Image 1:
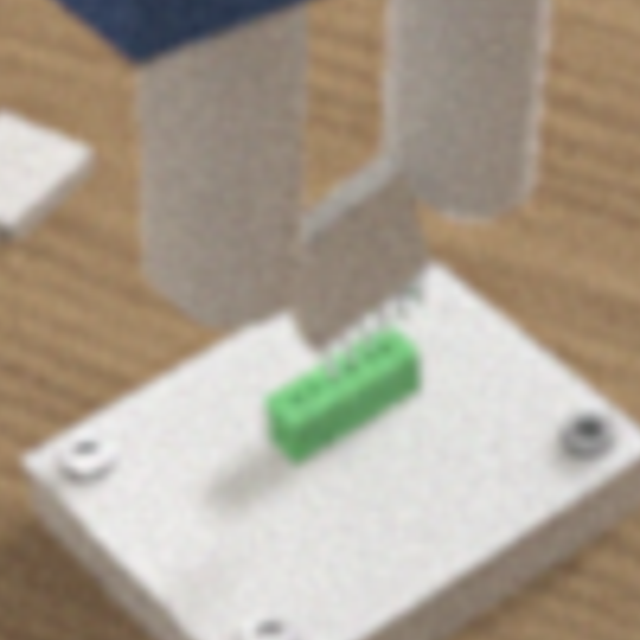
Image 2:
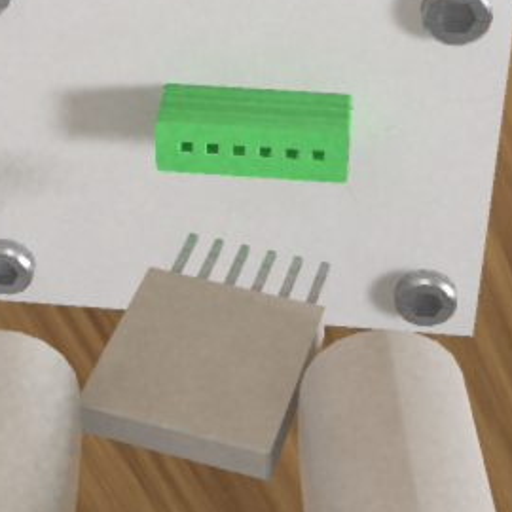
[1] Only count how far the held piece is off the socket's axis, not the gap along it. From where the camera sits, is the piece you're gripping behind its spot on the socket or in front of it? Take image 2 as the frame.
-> Behind

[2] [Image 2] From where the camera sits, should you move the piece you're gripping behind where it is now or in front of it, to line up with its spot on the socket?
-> In front

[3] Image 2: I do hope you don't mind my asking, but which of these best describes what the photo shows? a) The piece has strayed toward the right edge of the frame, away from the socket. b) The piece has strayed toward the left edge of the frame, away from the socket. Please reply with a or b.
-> a

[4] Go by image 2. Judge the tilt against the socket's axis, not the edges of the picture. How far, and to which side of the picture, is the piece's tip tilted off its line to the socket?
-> 12° to the right

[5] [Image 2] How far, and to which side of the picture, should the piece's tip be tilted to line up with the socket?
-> 12° to the left

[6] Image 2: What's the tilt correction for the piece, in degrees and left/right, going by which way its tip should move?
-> 12° left

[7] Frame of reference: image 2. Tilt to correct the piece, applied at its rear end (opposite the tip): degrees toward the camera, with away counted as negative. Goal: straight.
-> 3°
